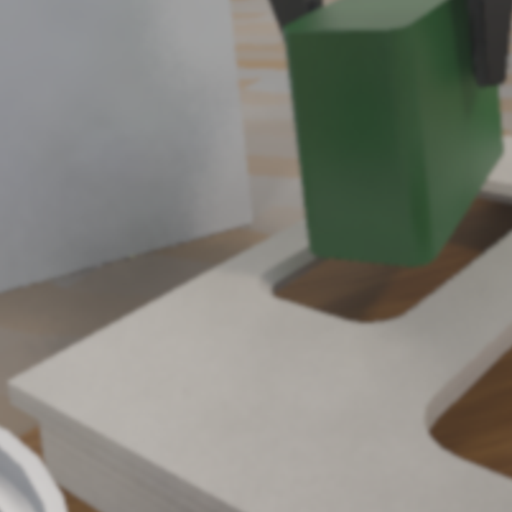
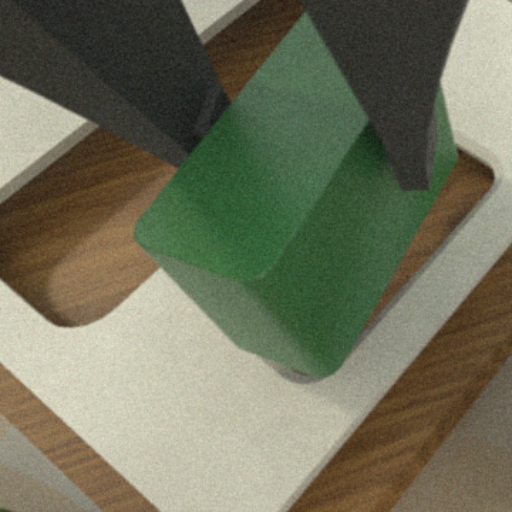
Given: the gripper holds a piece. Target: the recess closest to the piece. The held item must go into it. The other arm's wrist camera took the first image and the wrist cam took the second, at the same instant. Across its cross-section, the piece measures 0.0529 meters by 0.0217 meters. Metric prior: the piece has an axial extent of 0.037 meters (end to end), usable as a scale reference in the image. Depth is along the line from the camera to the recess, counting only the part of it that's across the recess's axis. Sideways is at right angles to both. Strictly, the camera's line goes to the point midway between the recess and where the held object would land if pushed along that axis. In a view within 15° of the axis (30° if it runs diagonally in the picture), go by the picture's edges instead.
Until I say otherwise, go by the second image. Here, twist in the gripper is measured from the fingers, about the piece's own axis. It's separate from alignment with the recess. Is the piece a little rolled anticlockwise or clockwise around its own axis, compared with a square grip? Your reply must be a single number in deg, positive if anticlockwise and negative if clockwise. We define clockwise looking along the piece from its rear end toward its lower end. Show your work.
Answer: Across its lower end, its midline runs from [277, 363] to [416, 135]
Square in the fingers, that would run from [326, 372] to [375, 129]
So it's rolled about 20° clockwise
So: -20

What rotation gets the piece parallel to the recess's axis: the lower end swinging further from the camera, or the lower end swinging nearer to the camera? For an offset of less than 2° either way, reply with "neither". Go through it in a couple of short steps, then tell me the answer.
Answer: If it were straight, the piece would be seen about 32° from end-on
It's seen about 33° from end-on
Its rear end leans 33 - 32 = 1° further from the camera, so its lower end points nearer to the camera
So: neither

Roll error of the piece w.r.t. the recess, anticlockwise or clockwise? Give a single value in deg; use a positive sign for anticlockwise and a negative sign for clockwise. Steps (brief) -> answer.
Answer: Across its lower end, its midline runs from [277, 363] to [416, 135]
Matched to the recess, that would run from [246, 346] to [444, 147]
So it's rolled about 15° anticlockwise
So: 15

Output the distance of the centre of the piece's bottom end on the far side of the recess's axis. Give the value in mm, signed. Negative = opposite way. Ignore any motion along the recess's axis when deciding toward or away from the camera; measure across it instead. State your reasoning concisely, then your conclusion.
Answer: The second image: lower end at [353, 238], recess at [369, 235]
The first image: lower end at [416, 195], recess at [414, 235]
Let g be the gap along the axis, d the offset away from the second image's camera, and s the offset to the right in the second image
s ≈ -2.8 mm
In the second image it looks 0.8 mm out along the axis: 0.53 g + 0.85 d + 0.01 s = 0.8
In the first image it looks 6.9 mm out along the axis: 0.92 g - 0.34 d - 0.21 s = 6.9
Solving: g = 5.9 mm, d = -2.7 mm
So: -2.7
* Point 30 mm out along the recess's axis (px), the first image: [400, 72]
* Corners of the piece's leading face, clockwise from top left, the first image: [407, 143], [508, 148], [429, 269], [301, 256]
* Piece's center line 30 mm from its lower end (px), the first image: [400, 36]
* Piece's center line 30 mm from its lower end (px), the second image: [308, 146]
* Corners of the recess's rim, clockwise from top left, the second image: [217, 310], [415, 115], [504, 168], [311, 384]
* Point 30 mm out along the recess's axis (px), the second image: [325, 151]
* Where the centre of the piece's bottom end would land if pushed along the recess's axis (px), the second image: [361, 252]
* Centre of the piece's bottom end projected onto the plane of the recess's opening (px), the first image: [419, 226]

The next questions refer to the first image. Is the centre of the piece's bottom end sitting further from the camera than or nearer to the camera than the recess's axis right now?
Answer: Further

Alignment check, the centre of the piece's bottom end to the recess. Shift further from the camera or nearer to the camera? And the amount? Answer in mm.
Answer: Nearer, 3.8 mm
